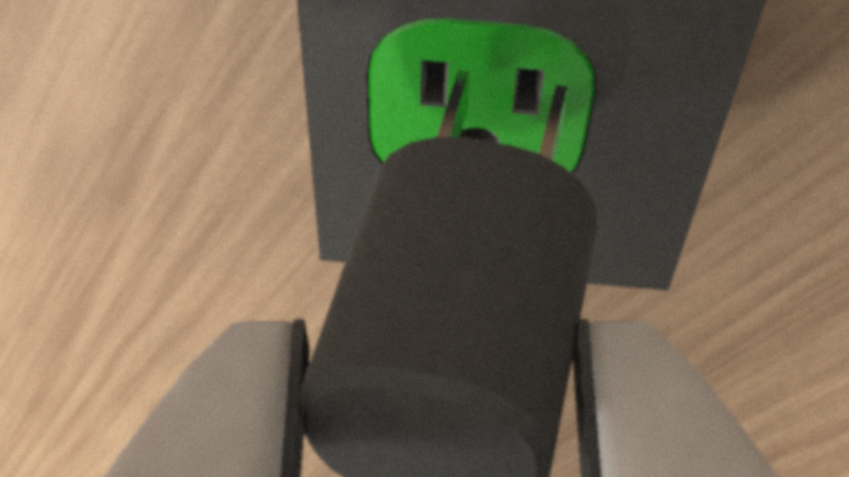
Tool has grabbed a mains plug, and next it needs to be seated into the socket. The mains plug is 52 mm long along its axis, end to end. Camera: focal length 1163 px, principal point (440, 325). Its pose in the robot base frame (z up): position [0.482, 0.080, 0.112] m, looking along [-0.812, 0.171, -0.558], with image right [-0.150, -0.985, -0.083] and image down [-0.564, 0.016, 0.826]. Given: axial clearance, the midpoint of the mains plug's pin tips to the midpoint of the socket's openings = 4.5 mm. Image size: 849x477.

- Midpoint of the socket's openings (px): (478, 115)
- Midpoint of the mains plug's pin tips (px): (509, 122)
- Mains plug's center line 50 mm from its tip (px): (424, 439)
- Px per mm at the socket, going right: 7.2
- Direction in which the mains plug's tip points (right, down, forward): [0.22, -0.79, 0.57]
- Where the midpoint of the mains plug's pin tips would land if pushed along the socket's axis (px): (511, 98)
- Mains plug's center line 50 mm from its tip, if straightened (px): (486, 454)
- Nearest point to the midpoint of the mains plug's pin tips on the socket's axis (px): (476, 139)
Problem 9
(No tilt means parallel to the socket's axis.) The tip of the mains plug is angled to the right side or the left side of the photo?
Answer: It is angled to the right side.
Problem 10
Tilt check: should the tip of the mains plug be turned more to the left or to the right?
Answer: left
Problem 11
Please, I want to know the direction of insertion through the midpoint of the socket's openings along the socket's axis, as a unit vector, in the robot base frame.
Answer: [0.00, 0.00, -1.00]
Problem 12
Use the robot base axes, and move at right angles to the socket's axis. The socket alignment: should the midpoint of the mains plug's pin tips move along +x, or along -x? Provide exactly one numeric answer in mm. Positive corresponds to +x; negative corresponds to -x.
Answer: -2.8
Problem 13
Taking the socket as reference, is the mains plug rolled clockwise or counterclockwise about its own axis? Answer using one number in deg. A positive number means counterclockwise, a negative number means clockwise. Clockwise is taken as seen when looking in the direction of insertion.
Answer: +2
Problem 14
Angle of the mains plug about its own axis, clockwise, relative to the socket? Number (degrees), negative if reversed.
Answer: -2
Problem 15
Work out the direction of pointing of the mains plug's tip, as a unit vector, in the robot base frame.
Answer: [-0.05, -0.13, -0.99]
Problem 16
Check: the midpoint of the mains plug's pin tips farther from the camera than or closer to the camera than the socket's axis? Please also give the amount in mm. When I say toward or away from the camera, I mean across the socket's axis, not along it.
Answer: Closer, 3.6 mm
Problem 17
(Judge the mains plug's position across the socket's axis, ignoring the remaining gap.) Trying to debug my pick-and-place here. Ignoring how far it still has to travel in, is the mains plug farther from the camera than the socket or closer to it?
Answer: Closer
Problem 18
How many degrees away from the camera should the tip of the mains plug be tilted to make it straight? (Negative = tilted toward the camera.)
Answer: -2°
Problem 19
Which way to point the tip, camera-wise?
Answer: Toward the camera.
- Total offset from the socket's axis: 5.6 mm
